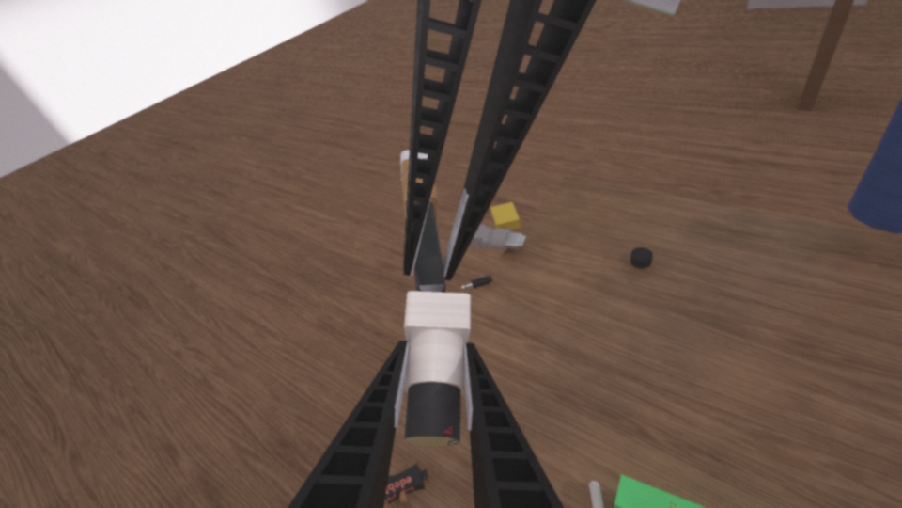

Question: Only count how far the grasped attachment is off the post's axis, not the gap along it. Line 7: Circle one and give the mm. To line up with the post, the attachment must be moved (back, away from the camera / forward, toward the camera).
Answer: Back, away from the camera, 4.8 mm
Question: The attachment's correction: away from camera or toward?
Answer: Away from the camera.
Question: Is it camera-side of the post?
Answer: Yes.
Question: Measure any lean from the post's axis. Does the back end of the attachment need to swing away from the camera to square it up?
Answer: No
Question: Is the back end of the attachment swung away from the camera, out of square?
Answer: Yes
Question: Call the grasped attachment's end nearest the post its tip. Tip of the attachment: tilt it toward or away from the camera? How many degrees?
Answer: Away, 14.8°
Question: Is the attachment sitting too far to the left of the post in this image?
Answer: No
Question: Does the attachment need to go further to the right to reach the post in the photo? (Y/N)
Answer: N
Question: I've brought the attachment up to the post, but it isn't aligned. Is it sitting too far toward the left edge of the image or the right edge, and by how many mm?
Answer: The right edge, 2.2 mm
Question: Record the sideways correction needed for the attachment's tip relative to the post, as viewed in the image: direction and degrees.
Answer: Left, 9.1°
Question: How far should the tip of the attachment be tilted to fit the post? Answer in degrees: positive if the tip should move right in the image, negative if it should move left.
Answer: -9.1°
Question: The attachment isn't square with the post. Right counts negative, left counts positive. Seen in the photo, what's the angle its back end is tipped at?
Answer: 9.1°
